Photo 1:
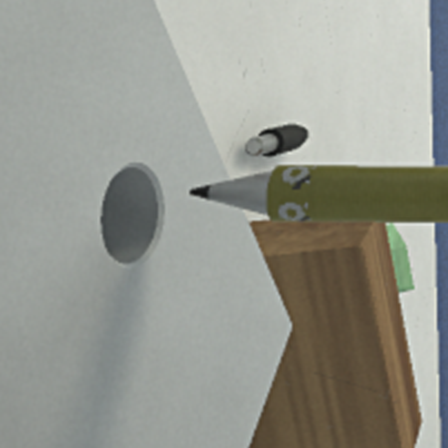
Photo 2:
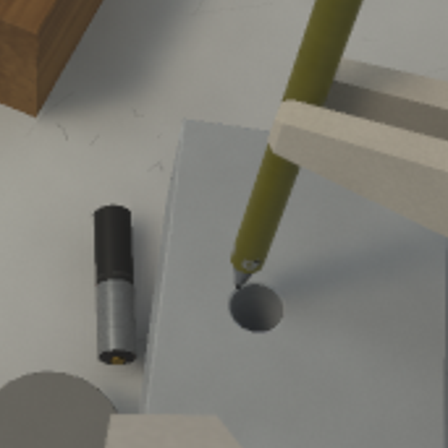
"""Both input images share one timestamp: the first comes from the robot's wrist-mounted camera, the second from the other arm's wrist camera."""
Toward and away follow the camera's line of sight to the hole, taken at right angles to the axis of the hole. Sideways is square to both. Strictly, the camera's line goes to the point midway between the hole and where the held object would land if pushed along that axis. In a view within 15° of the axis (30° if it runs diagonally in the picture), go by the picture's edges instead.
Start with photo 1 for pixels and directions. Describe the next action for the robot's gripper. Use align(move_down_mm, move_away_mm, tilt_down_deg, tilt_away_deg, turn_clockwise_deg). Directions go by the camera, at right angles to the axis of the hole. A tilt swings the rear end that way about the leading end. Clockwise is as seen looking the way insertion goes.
align(2.2, -5.5, -7, -3, 0)
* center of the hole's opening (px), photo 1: (134, 214)
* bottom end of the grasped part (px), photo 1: (190, 191)
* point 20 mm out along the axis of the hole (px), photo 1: (280, 198)
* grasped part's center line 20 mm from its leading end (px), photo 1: (331, 193)
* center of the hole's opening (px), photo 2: (257, 307)
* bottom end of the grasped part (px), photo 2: (237, 288)
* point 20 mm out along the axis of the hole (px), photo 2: (271, 269)
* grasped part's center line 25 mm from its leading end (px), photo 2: (258, 227)
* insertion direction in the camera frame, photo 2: [-0.01, 0.48, 0.88]
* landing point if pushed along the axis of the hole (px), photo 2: (234, 296)
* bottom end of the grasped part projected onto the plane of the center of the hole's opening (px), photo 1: (158, 195)
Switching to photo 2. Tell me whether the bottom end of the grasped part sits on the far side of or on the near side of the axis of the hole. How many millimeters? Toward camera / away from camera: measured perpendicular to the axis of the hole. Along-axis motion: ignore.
0 mm
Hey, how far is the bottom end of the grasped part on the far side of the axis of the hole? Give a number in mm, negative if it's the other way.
0
